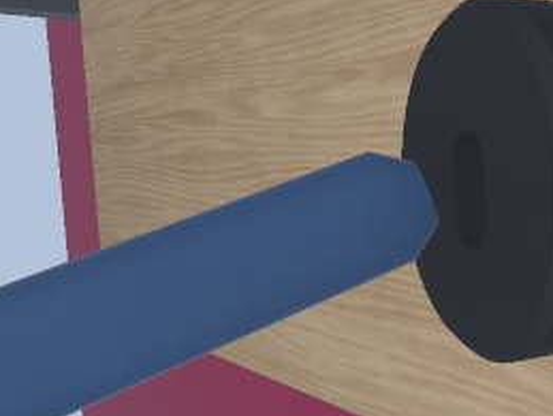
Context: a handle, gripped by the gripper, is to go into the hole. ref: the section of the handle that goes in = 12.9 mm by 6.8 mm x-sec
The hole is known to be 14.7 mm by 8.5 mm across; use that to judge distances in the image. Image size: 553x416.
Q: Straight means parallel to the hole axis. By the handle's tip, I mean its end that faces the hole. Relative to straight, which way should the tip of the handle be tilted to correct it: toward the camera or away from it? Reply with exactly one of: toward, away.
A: away
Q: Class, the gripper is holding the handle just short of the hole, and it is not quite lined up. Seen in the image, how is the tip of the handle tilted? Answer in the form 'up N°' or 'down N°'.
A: up 19°
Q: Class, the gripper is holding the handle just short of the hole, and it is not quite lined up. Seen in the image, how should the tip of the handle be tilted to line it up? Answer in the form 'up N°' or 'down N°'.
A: down 19°
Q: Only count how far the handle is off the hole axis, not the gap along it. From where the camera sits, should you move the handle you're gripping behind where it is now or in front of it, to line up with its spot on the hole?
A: Behind
